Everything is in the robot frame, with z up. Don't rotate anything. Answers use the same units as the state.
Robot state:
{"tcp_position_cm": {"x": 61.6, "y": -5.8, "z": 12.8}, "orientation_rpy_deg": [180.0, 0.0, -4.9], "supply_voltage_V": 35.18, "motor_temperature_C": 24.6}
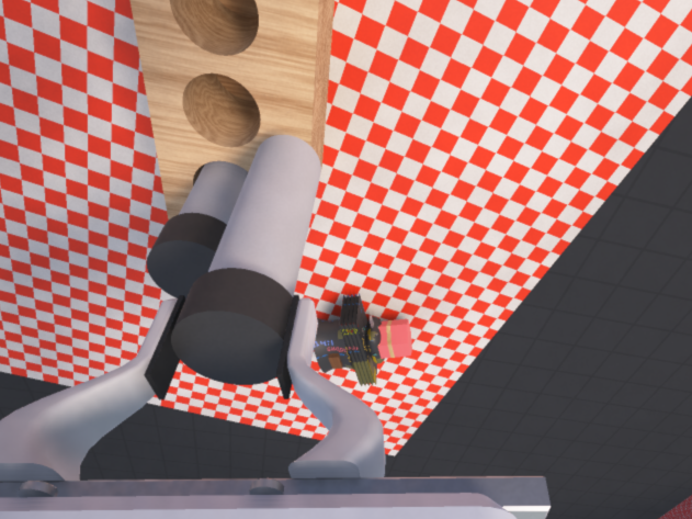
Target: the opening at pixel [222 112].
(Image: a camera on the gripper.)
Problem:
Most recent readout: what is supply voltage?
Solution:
35.18 V

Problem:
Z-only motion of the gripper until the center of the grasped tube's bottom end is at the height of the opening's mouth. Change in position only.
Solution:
{"x": 0.0, "y": 0.0, "z": -0.7}
